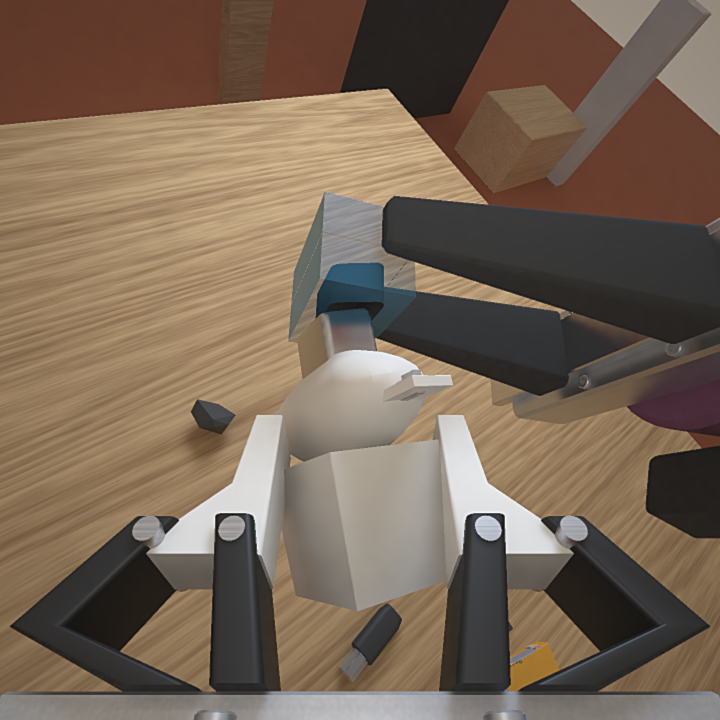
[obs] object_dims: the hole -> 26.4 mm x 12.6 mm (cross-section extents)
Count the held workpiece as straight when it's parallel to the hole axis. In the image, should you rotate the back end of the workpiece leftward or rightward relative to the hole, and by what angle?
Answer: Leftward, 11.1°

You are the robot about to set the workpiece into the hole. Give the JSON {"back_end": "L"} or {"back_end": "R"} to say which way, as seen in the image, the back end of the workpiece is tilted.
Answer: {"back_end": "R"}

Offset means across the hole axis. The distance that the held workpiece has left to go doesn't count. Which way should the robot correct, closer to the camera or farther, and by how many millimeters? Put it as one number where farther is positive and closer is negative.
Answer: +1.4 mm

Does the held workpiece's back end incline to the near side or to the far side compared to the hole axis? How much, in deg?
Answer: 3.7° to the far side

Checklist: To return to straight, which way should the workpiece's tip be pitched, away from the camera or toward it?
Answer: The tip should be pitched 3.7° away from the camera.

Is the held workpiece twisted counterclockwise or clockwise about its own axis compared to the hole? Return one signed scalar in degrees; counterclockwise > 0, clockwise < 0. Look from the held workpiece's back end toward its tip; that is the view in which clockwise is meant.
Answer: -10.8

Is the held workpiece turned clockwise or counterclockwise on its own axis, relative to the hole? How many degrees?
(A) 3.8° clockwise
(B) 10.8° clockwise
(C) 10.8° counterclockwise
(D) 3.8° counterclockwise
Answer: B

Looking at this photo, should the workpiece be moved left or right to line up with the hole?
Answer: It should be moved right.

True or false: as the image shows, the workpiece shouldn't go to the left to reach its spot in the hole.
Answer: True

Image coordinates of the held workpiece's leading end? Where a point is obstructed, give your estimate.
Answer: (327,326)

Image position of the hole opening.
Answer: (345,321)

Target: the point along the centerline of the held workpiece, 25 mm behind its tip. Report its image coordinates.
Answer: (343,423)

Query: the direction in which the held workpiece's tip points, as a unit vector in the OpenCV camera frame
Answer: [-0.17, -0.94, 0.28]

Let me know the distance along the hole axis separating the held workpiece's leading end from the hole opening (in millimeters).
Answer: 2.3

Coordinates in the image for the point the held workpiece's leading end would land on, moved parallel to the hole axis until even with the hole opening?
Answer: (327,318)

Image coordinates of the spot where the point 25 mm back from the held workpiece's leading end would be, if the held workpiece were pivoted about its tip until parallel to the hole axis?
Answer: (322,423)
